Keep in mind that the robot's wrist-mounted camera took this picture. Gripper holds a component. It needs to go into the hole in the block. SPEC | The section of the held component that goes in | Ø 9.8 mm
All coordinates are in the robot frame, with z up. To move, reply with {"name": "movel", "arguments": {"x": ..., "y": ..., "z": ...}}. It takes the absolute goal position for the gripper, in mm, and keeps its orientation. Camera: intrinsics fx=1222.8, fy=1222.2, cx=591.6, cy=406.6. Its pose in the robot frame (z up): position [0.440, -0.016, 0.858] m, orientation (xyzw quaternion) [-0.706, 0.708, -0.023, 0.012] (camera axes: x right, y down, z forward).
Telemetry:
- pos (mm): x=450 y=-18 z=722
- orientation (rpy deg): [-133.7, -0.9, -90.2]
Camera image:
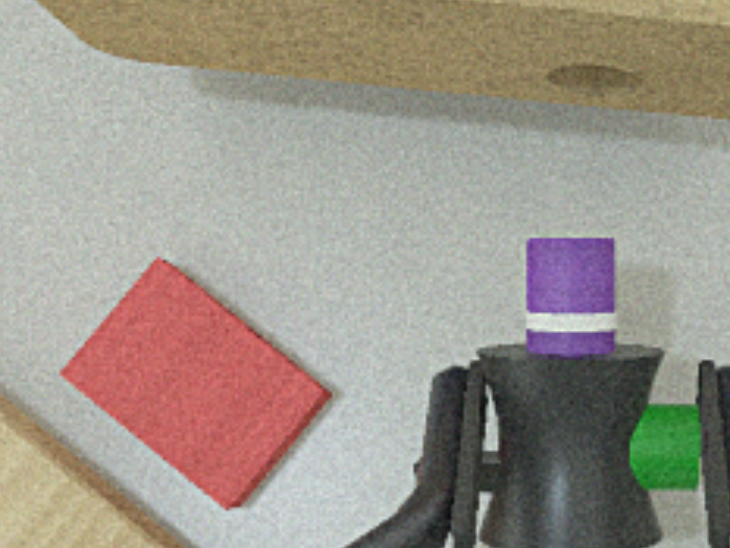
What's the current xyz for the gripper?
x=450 y=-18 z=722

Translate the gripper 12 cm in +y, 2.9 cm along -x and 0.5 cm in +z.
{"name": "movel", "arguments": {"x": 421, "y": 102, "z": 727}}

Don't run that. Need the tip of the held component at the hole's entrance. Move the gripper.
{"name": "movel", "arguments": {"x": 467, "y": -21, "z": 722}}
